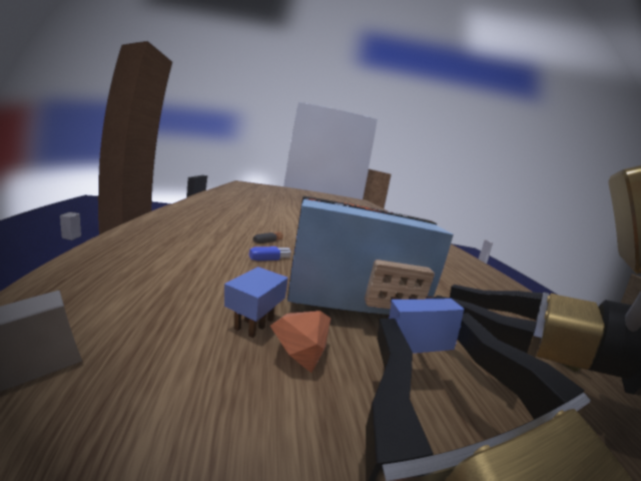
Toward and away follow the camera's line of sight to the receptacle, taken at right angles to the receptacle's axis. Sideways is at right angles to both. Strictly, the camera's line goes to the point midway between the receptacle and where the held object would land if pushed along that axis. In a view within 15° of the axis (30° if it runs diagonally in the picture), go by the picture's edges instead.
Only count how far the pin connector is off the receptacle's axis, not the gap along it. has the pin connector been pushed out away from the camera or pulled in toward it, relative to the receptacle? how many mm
pushed out away from the camera, 3.8 mm
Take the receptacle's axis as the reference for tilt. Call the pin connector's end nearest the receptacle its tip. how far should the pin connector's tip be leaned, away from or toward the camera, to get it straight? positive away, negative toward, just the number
-8°
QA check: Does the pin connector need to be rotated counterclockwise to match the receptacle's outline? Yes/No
No
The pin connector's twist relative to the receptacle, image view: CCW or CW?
CCW
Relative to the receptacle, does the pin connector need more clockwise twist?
Yes.
